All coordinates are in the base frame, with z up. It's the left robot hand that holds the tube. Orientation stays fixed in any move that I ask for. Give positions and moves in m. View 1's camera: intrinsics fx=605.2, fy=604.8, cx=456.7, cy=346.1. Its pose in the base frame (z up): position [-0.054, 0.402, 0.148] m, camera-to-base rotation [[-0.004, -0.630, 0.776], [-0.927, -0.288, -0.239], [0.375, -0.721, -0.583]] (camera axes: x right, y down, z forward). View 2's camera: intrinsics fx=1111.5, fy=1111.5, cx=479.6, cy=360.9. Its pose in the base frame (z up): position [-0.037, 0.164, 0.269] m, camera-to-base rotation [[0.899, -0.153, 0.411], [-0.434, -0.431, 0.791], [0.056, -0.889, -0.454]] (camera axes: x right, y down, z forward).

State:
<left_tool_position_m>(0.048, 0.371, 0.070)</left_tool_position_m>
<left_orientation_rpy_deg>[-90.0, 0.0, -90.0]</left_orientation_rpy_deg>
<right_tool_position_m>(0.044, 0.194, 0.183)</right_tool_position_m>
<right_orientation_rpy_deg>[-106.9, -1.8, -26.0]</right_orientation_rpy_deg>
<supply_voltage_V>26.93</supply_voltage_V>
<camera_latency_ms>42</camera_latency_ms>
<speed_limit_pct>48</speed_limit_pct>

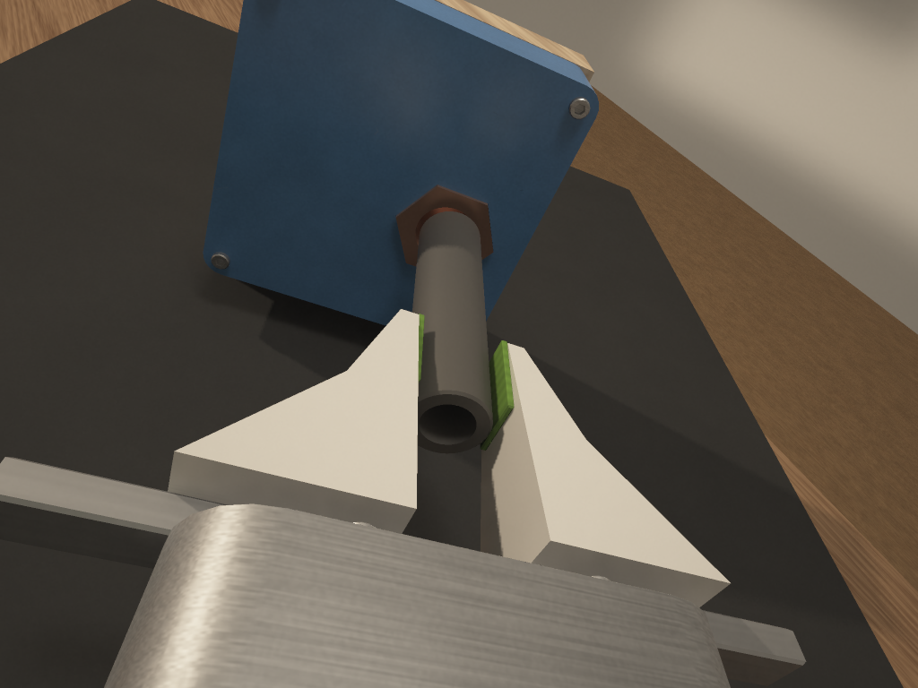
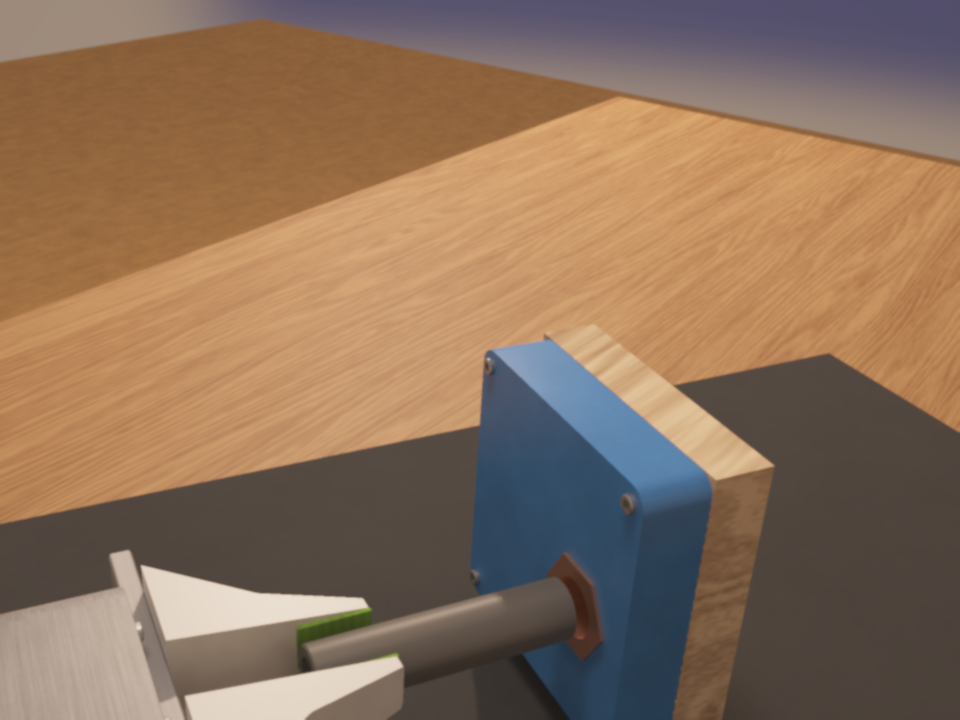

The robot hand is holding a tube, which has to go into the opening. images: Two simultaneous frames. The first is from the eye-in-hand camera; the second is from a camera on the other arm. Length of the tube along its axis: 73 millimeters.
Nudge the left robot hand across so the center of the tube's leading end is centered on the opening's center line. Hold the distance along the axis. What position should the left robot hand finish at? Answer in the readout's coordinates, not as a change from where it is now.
(0.048, 0.372, 0.069)

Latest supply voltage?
26.93 V
